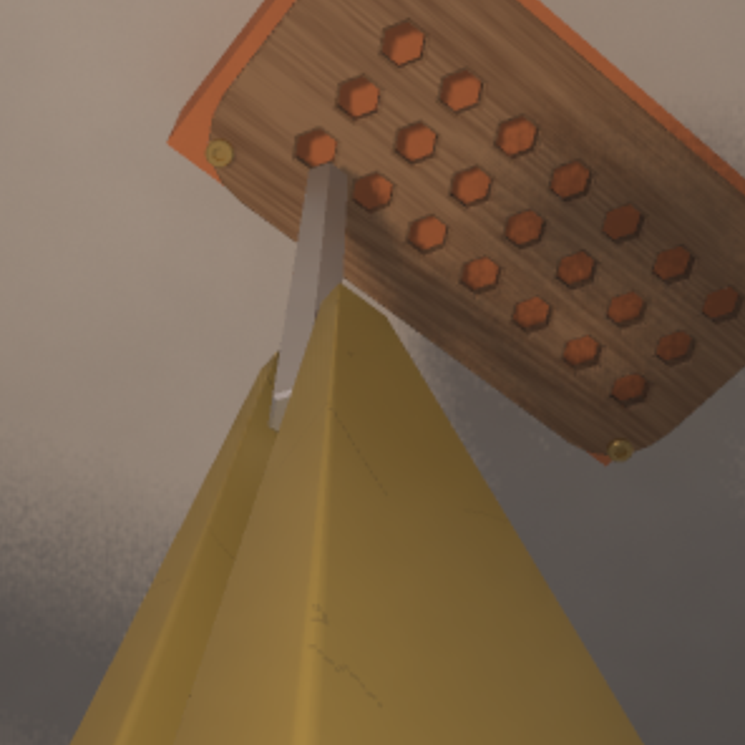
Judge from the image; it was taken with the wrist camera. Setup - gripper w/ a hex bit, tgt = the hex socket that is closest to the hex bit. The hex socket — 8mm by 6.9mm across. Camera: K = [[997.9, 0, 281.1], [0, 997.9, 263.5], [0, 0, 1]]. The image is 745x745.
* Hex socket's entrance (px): (316, 151)
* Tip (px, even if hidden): (326, 182)
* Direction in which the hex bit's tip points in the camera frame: [0.08, -0.40, 0.91]
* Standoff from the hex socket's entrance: 9.2 mm
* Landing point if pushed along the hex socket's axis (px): (326, 165)
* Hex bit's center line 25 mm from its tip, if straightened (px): (329, 238)
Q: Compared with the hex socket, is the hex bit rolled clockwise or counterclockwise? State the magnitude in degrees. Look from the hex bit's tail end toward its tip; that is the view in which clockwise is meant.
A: 0.3° clockwise
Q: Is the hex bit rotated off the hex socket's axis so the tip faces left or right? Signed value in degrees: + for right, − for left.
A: +2.8
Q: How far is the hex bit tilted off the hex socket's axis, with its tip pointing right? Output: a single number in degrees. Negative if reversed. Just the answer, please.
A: +2.8
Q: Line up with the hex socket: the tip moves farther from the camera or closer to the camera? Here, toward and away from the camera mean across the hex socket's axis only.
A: Closer
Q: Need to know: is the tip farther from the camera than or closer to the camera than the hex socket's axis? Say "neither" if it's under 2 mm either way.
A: Farther
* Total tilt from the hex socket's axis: 2.8°
